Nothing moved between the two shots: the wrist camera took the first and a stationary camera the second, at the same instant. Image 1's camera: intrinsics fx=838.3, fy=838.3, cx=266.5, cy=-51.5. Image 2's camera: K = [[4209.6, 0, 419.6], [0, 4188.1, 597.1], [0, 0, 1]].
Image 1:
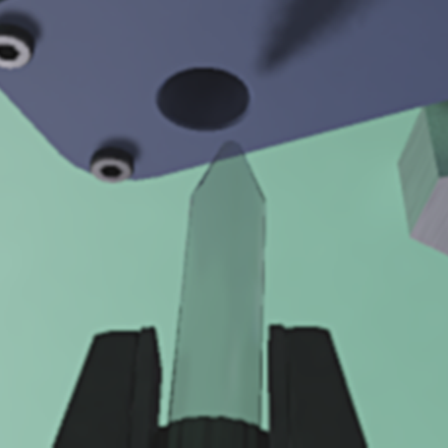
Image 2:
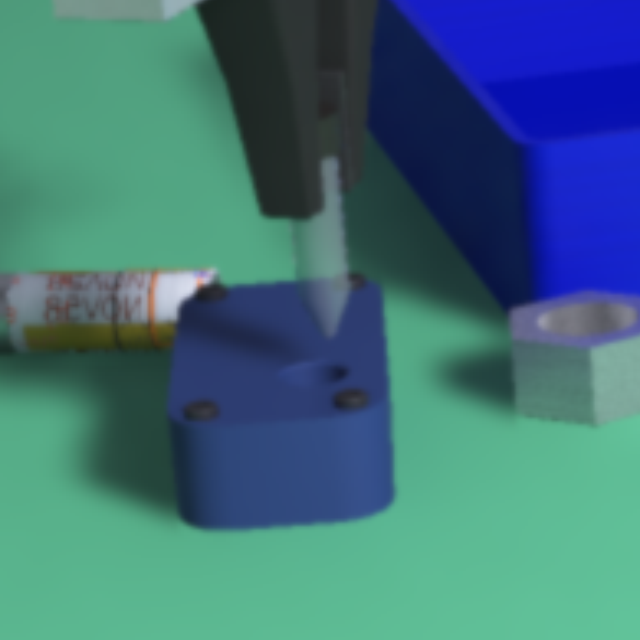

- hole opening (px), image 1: (204, 100)
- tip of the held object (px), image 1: (231, 146)
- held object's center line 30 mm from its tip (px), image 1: (214, 430)
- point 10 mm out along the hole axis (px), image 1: (201, 171)
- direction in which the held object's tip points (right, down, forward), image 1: [0.02, -0.64, 0.77]
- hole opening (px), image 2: (313, 373)
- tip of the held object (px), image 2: (327, 335)
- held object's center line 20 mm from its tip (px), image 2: (316, 216)
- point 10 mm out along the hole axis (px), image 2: (308, 314)
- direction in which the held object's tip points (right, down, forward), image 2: [0.08, 0.91, 0.42]
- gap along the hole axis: 5 mm
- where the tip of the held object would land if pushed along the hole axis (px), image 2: (330, 367)
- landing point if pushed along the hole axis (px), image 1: (232, 108)

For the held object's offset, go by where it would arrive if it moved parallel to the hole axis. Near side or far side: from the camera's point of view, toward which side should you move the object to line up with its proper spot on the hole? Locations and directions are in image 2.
Near side

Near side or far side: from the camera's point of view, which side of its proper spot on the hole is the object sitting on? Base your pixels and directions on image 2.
Far side

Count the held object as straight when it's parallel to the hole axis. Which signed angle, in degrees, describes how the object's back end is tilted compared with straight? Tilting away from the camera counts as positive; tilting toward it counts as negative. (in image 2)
-2.0°

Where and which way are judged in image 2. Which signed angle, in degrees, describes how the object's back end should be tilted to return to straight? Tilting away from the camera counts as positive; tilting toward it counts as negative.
+2.0°

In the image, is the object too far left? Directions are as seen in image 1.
No
